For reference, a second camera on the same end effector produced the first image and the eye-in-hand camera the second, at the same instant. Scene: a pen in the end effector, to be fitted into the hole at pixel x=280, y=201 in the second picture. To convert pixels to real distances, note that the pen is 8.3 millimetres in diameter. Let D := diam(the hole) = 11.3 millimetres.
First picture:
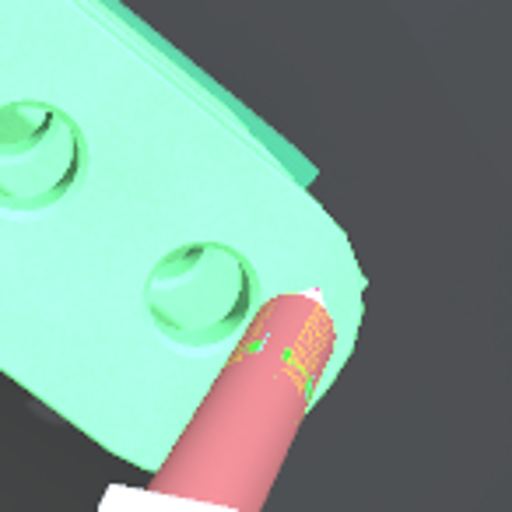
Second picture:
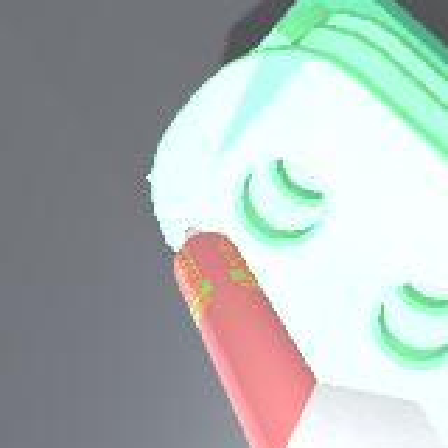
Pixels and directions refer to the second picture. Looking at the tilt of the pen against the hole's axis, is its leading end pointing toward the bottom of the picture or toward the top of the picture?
Up
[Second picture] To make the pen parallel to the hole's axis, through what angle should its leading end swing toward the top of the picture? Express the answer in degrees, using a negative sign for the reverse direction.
-2.1
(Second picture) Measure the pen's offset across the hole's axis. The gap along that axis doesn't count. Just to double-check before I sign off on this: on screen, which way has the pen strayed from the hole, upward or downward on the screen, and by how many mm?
Downward, 2.5 mm
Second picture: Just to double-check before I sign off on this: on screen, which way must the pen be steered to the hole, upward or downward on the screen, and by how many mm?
Upward, 2.5 mm
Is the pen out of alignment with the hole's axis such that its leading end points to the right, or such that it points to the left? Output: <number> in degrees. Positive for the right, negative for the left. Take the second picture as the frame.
-22.9
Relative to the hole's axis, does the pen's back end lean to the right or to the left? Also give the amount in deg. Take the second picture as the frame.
Right, 22.9°
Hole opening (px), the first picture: (201, 299)
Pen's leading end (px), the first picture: (316, 290)
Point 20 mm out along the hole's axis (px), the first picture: (240, 364)
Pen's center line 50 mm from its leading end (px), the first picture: (225, 461)
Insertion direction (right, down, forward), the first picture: [-0.16, -0.20, 0.97]
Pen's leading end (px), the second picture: (189, 228)
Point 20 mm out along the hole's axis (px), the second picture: (249, 239)
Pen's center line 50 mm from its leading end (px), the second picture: (262, 369)
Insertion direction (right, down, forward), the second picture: [0.16, -0.14, 0.98]
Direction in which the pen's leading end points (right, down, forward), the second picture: [-0.24, -0.17, 0.96]
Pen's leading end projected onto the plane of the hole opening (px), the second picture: (201, 216)
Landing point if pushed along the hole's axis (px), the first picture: (302, 272)
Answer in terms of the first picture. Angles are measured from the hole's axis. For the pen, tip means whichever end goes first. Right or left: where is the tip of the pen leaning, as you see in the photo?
right
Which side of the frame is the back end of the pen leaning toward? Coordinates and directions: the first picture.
Left
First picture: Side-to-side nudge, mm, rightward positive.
-11.1 mm
